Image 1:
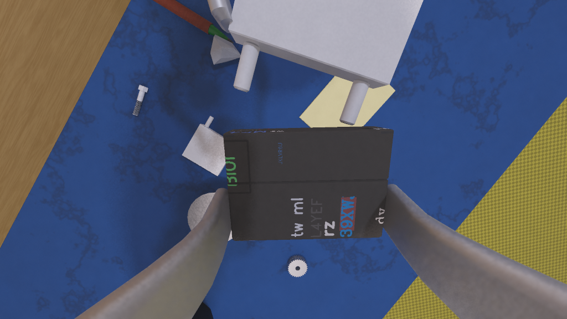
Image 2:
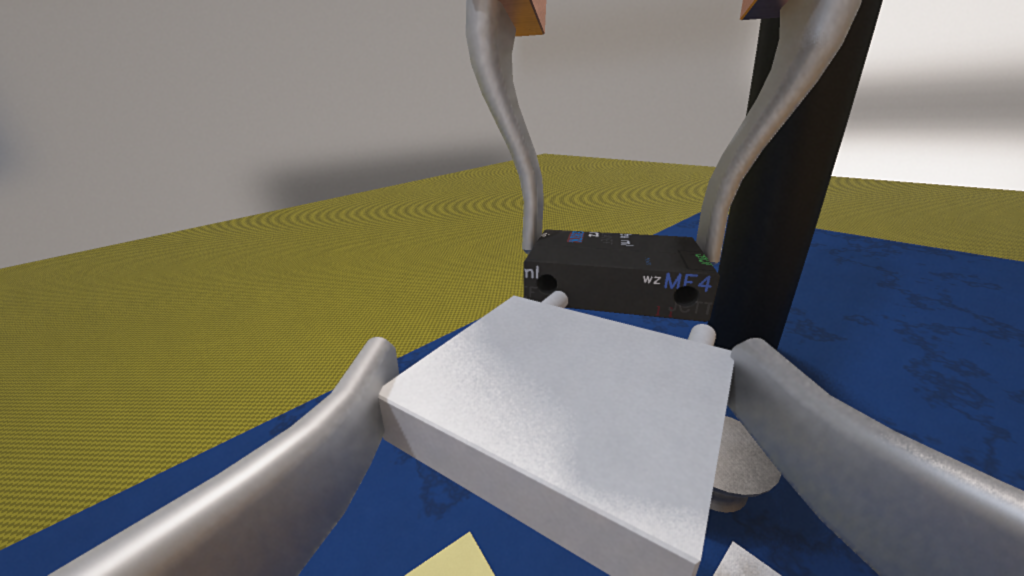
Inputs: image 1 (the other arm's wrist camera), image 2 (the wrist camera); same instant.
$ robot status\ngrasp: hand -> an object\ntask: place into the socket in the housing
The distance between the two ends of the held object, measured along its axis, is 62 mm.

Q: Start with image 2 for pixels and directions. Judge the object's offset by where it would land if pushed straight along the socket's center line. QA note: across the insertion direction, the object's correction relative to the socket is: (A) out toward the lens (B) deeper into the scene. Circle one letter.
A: A
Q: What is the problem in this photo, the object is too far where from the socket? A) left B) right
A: B
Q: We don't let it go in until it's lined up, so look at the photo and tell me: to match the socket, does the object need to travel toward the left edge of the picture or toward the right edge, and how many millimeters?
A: Toward the left edge, 2.9 mm
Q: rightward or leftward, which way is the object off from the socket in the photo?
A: rightward
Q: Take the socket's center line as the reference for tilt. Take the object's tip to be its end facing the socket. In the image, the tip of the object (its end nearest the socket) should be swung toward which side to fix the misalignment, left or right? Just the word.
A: left
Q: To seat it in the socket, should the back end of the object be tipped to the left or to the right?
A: right
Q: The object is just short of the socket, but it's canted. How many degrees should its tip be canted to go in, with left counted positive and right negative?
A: +18.2°
